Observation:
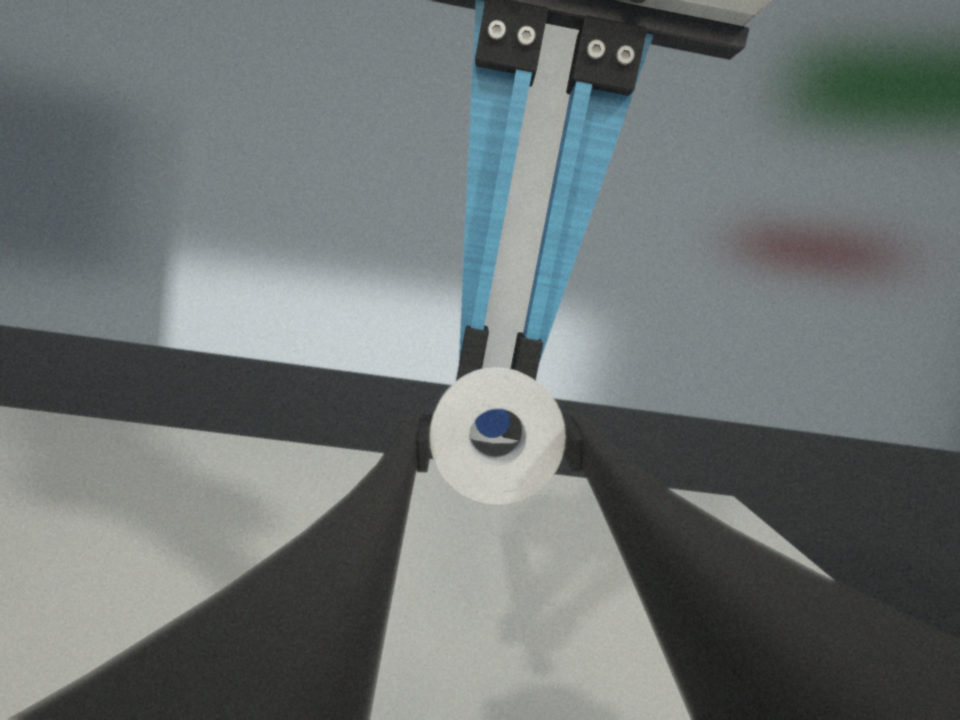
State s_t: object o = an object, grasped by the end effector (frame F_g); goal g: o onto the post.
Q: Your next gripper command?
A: It's lined up and straight, so push it straight on.
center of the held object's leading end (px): (495, 430)
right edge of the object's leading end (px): (558, 430)
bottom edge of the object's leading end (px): (495, 492)
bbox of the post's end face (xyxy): [475, 403, 509, 438]
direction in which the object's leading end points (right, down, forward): [-0.02, -0.02, 1.00]
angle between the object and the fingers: 9°
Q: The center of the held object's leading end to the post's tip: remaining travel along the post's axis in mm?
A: Unclear from nearly end-on: about 4 to 23 mm. A look from the side would help.
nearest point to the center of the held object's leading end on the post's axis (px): (495, 430)
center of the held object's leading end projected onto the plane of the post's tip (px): (492, 420)
